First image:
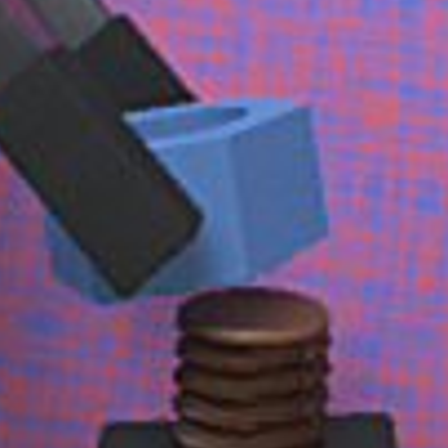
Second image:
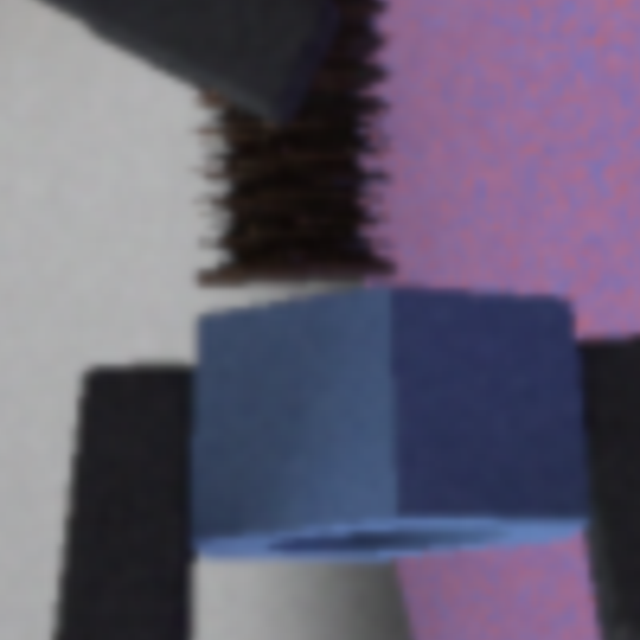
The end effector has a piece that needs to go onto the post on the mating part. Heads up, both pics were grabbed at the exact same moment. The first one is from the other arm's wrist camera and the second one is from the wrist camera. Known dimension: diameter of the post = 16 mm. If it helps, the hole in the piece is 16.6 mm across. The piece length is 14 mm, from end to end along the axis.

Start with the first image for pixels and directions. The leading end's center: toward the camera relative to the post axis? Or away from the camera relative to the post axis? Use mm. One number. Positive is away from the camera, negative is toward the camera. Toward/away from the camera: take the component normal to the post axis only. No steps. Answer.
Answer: +6.8

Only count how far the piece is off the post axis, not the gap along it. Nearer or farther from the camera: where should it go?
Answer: nearer
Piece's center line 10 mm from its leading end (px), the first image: (175, 159)
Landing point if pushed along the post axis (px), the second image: (381, 279)
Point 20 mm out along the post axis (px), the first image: (261, 101)
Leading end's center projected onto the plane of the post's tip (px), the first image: (189, 286)
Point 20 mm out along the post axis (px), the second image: (302, 586)
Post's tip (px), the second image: (296, 282)
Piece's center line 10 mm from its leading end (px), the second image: (387, 481)

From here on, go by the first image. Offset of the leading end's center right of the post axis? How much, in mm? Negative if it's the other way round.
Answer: -6.7
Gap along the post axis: 3.0 mm
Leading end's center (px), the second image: (382, 324)

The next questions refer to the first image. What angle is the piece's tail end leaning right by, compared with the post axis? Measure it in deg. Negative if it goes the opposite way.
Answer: -11

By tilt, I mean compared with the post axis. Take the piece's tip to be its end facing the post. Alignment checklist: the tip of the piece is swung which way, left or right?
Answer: right
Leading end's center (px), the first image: (190, 257)
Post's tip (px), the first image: (254, 308)

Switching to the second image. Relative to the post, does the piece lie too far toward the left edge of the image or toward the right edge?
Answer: It lies too far toward the right edge.

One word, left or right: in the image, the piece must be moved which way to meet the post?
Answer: left

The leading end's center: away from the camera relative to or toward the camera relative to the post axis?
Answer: Toward

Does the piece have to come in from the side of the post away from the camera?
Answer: No
